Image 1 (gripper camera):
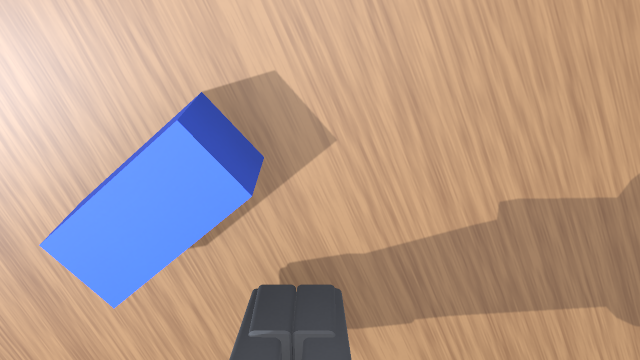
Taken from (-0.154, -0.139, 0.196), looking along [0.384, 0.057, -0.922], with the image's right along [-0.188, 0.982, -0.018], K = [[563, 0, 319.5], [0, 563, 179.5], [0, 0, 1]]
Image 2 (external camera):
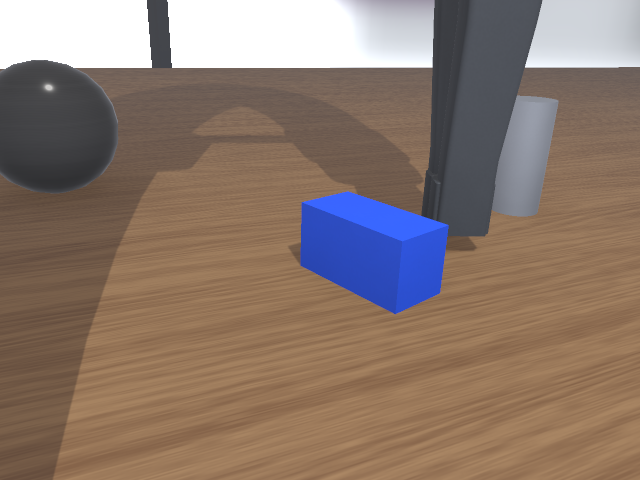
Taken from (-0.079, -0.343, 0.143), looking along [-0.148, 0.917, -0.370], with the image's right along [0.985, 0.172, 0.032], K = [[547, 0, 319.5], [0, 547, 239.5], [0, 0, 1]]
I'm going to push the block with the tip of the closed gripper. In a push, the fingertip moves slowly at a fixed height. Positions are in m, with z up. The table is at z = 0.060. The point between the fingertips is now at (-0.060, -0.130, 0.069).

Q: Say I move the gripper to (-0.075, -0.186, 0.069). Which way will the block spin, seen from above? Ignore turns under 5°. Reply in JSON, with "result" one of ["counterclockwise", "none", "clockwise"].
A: {"result": "clockwise"}

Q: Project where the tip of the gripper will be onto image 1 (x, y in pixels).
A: (94, 233)

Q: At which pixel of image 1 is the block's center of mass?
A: (158, 198)

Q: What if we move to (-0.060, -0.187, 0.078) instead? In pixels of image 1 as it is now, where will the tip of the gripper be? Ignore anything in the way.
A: (72, 302)

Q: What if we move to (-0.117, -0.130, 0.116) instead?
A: (344, 206)

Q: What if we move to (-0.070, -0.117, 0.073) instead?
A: (352, 301)
